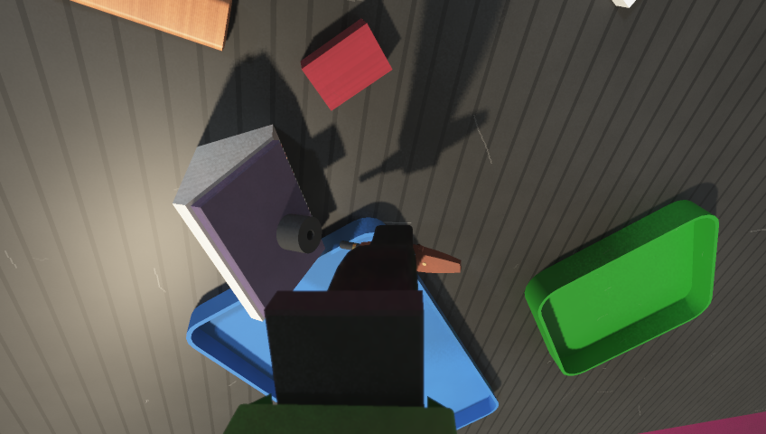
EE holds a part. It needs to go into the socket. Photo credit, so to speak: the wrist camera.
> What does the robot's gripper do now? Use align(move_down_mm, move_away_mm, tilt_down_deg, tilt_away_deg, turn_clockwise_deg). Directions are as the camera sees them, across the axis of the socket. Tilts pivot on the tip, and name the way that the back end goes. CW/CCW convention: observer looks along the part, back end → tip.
align(-1.9, -23.0, -1, -5, 0)
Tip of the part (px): (341, 244)
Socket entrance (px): (310, 235)
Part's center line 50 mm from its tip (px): (440, 262)
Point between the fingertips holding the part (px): (394, 251)
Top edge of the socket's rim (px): (311, 230)
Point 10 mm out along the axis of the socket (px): (329, 238)
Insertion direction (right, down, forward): [-0.89, -0.11, 0.45]
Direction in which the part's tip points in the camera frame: [-0.92, -0.14, 0.36]
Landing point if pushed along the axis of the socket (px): (338, 243)
